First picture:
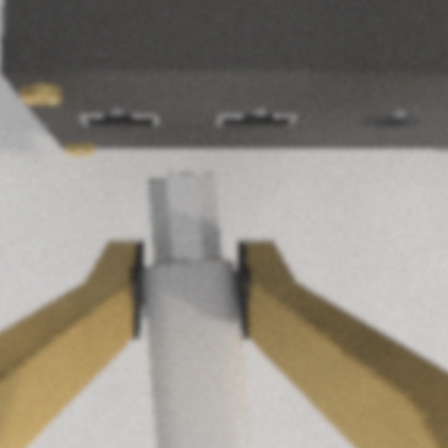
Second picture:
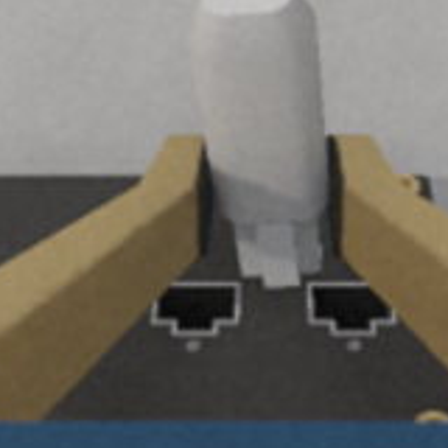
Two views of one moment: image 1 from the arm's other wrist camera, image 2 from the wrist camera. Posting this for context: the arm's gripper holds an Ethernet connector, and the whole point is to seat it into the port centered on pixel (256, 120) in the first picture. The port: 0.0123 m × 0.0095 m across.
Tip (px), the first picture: (181, 180)
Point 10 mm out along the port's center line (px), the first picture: (256, 177)
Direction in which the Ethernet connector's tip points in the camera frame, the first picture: [-0.09, -0.97, 0.24]
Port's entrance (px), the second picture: (196, 302)
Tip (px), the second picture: (281, 256)
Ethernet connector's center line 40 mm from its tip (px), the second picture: (256, 64)
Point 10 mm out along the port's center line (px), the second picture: (193, 257)
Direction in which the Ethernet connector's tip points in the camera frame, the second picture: [0.09, 0.71, 0.70]
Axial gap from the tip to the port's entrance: 11 mm
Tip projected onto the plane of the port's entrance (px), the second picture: (281, 304)
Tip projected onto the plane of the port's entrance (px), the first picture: (181, 120)

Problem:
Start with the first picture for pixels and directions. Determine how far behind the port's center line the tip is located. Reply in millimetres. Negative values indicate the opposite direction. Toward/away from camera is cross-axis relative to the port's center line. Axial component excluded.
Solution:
-1

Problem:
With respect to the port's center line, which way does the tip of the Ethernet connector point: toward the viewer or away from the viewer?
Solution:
Away

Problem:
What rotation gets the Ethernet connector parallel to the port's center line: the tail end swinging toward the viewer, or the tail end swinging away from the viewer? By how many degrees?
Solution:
Away, 7 degrees

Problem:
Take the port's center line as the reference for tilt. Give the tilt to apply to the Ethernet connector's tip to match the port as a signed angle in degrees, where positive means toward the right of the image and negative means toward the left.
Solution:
+5°

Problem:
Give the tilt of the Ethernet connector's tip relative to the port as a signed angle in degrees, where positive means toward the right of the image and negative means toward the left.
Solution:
-5°
